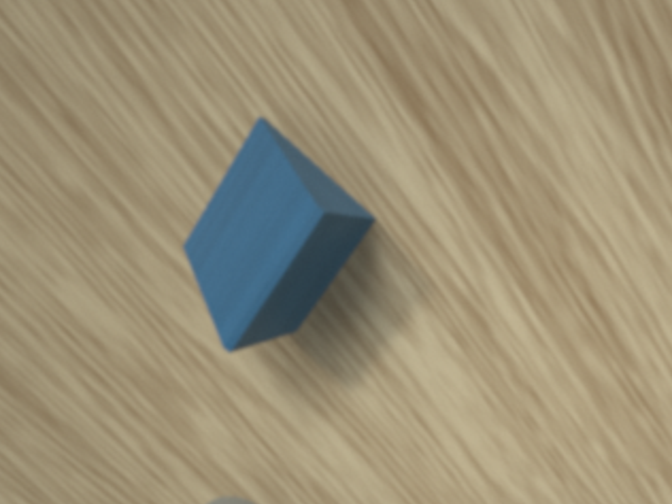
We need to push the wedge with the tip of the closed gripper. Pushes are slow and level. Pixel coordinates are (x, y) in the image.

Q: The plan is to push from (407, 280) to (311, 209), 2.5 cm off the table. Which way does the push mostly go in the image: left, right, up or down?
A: left

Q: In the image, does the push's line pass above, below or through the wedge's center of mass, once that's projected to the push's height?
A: Above it

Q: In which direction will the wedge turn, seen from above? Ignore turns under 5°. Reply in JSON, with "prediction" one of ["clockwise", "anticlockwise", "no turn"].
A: {"prediction": "anticlockwise"}
